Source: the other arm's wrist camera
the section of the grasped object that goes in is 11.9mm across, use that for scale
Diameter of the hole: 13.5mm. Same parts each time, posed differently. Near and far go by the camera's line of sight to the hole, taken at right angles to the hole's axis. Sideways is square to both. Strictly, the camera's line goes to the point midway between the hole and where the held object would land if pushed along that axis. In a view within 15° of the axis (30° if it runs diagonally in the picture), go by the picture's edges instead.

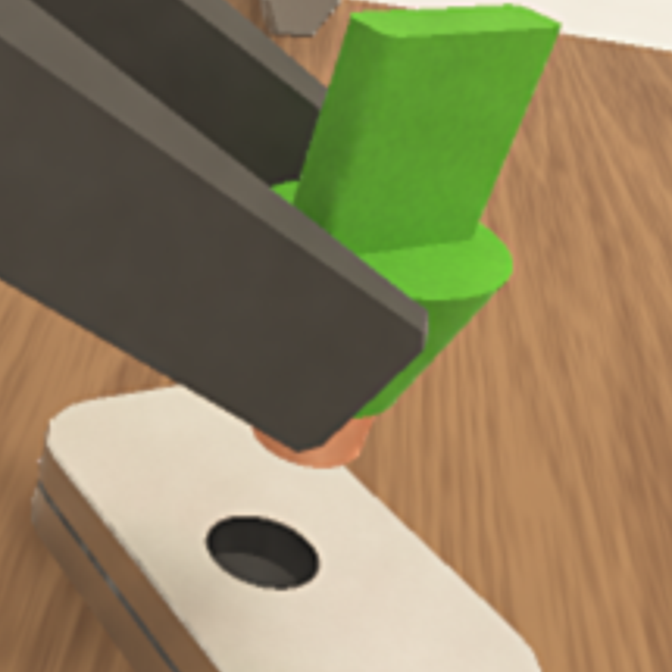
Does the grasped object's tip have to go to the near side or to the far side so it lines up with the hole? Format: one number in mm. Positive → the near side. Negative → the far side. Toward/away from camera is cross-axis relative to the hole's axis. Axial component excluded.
0
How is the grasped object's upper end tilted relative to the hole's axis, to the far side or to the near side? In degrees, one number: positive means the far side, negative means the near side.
0
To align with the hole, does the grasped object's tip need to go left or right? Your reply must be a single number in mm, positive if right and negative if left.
0
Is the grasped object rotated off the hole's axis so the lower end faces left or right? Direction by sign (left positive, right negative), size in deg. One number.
0

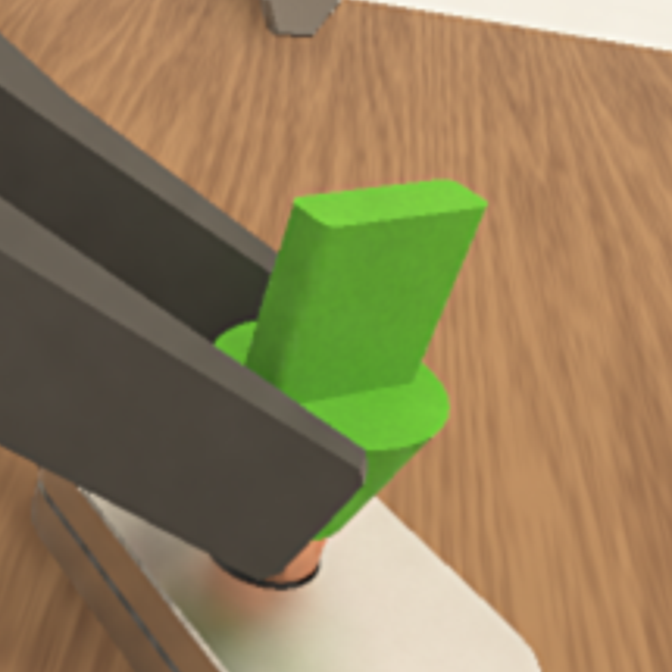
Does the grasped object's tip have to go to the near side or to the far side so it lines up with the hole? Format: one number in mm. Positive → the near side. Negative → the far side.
0
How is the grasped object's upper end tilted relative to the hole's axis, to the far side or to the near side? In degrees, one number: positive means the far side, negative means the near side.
-1
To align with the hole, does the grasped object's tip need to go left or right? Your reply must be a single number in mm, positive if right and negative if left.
0
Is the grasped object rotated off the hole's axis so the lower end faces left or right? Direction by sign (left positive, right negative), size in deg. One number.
0

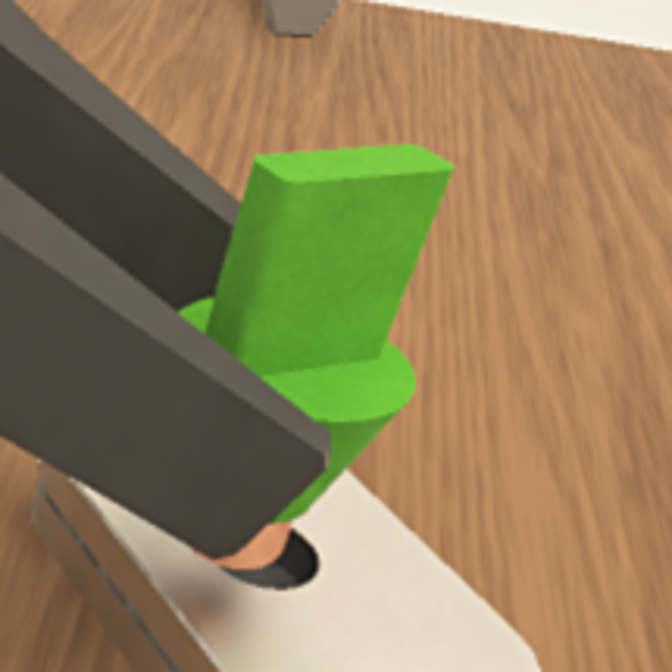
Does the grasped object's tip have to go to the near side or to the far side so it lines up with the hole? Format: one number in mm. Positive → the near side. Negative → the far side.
-5
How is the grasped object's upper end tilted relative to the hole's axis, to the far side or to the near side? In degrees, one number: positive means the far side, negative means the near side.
2
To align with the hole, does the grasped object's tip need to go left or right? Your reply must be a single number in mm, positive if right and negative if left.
4
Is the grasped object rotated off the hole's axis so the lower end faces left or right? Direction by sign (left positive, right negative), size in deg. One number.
0

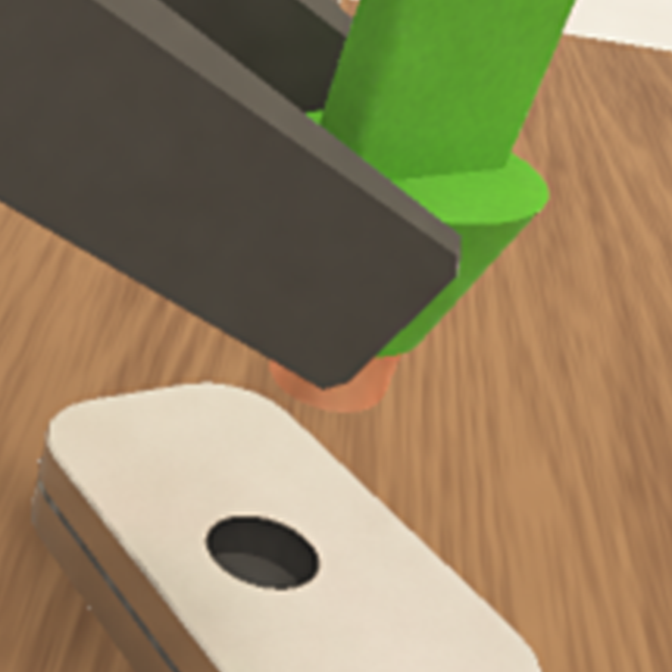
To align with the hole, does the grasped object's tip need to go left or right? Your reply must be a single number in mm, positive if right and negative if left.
0
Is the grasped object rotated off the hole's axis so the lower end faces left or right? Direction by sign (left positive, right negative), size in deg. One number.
0

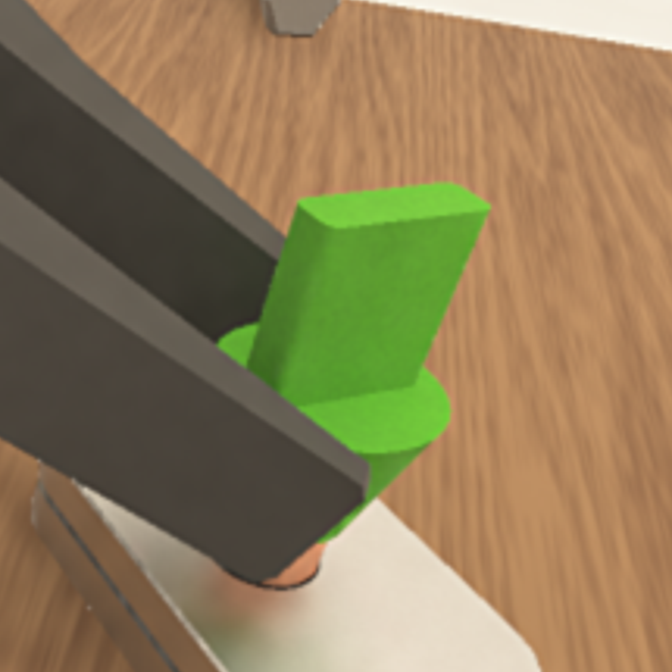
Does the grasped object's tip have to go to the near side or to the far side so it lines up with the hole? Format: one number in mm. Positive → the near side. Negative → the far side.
0
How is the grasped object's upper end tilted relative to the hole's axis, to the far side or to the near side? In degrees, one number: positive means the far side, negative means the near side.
0
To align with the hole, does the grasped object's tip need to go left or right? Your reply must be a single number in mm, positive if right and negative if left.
0
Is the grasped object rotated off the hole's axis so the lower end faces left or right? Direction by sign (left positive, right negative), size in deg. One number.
0

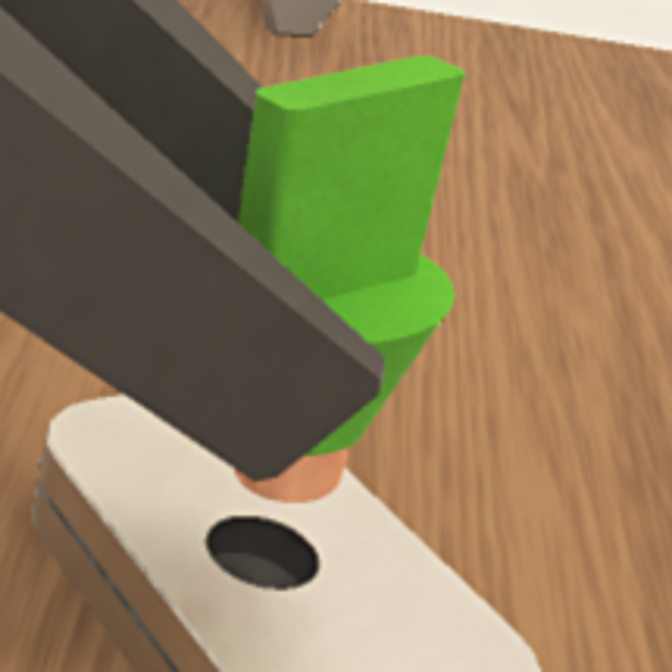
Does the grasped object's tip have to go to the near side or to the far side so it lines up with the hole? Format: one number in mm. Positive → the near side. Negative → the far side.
2
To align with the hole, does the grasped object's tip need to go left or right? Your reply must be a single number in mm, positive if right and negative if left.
1
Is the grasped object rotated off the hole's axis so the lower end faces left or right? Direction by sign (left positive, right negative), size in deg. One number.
-7

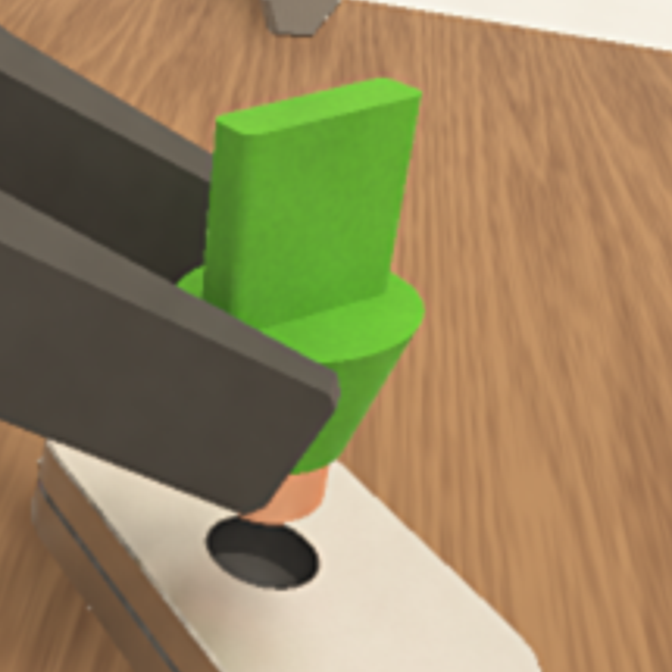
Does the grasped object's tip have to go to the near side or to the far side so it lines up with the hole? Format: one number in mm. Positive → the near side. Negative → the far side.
0
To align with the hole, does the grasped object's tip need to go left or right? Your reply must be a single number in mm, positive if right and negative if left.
2
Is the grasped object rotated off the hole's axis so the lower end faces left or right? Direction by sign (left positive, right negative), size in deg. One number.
-10

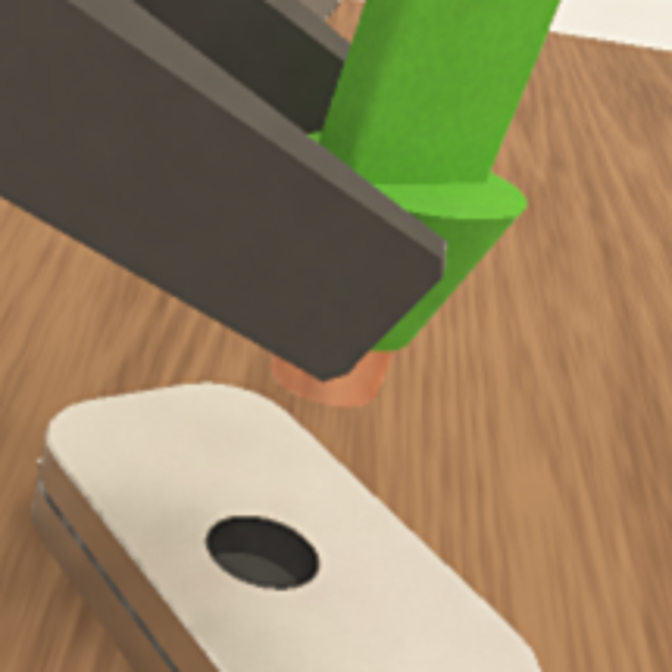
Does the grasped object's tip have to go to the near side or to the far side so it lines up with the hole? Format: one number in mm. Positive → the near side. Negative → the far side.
9
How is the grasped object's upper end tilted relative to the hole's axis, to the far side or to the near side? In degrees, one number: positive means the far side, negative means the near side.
6
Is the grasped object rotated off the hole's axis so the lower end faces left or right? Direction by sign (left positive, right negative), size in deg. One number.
0
